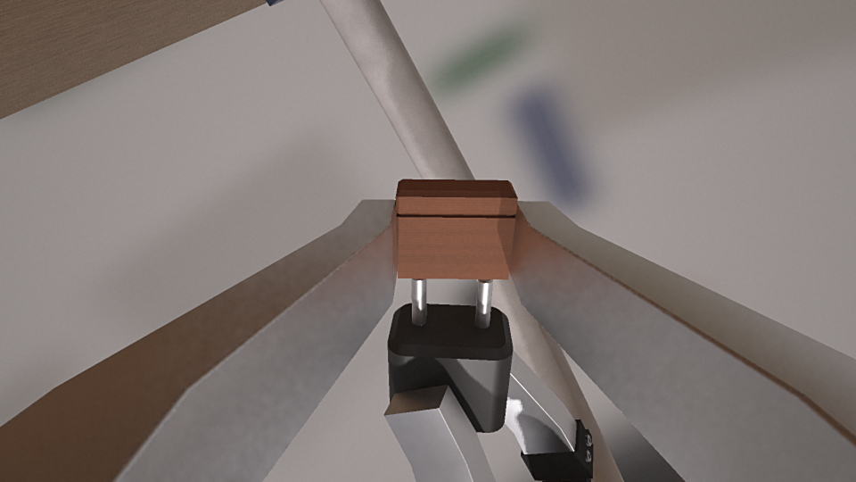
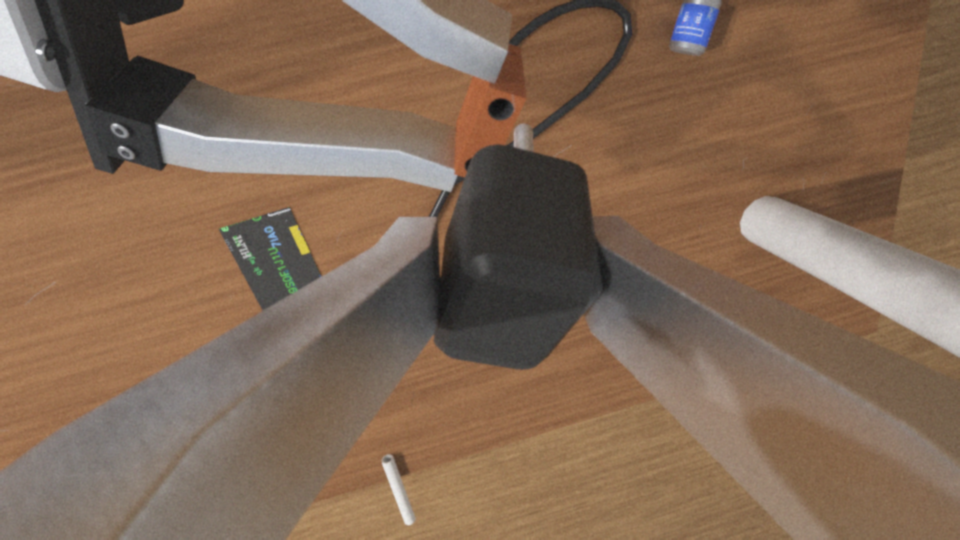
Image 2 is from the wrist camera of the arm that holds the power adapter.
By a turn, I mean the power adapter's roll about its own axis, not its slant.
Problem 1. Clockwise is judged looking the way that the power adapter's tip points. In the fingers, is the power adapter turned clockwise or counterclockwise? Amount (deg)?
16° clockwise
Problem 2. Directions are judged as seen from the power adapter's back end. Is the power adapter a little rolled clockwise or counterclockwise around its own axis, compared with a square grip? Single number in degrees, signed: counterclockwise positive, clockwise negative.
-16
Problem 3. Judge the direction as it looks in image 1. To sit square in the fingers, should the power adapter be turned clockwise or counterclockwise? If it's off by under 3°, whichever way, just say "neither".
clockwise
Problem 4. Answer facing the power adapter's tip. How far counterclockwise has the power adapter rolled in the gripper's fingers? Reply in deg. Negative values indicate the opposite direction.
+16
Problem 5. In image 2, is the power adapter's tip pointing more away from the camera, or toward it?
away
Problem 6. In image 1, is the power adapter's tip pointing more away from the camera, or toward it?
toward
